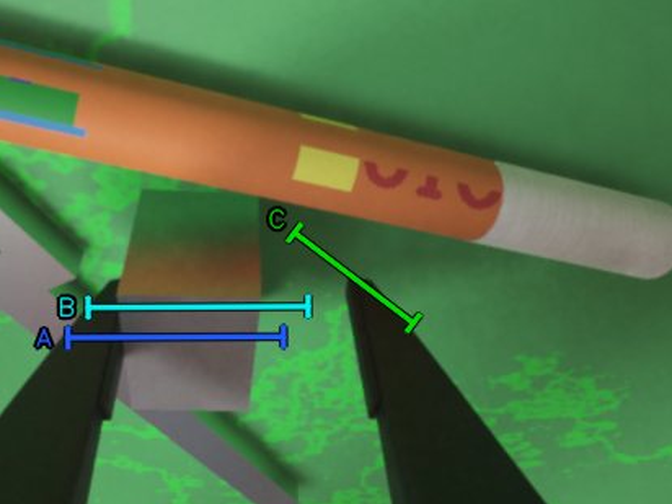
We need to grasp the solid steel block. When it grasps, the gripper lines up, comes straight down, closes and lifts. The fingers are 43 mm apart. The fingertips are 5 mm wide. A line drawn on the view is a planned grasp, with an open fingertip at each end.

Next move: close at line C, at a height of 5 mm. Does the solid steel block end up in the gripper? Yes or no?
No
